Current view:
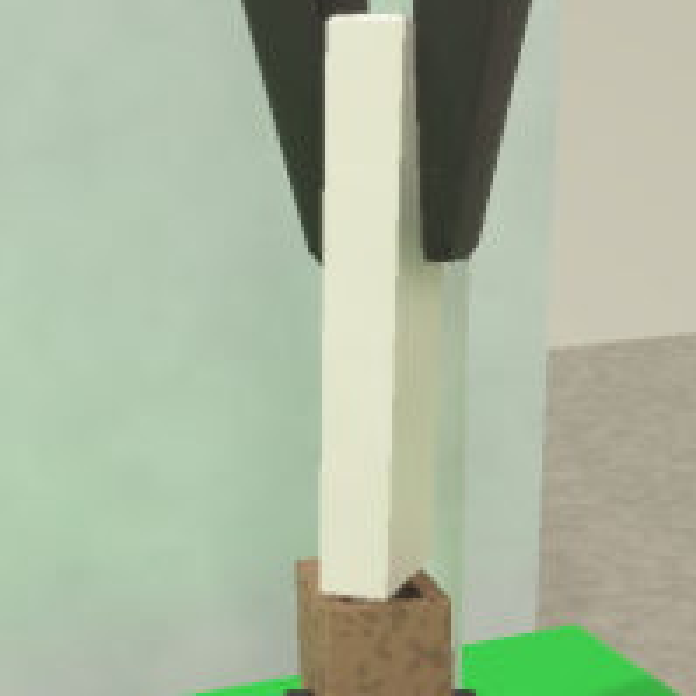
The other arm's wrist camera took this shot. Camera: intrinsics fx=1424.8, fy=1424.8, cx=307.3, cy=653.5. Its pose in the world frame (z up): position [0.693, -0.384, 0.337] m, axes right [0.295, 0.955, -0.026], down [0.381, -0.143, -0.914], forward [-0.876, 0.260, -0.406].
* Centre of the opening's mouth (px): (368, 579)
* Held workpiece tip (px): (377, 579)
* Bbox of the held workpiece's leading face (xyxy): [326, 558, 424, 602]
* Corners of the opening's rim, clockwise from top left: (317, 563), (392, 558), (425, 597), (342, 603)
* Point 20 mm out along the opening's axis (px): (365, 422)
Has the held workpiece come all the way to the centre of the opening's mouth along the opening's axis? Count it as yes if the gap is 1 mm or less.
Yes
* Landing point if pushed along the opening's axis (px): (377, 583)
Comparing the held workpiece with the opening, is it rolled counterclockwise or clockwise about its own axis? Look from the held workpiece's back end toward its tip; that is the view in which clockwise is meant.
Clockwise
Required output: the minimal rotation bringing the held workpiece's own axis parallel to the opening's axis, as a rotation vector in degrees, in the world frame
[2, -3, 0]
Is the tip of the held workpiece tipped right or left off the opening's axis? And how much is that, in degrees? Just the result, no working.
3 deg left
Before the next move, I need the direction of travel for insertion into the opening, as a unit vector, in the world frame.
[0.11, -0.03, -0.99]
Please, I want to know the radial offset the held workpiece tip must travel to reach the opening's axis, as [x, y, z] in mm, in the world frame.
[-2.3, -0.3, -0.3]
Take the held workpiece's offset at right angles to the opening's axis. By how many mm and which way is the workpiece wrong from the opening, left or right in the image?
1 mm right
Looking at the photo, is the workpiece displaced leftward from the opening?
No
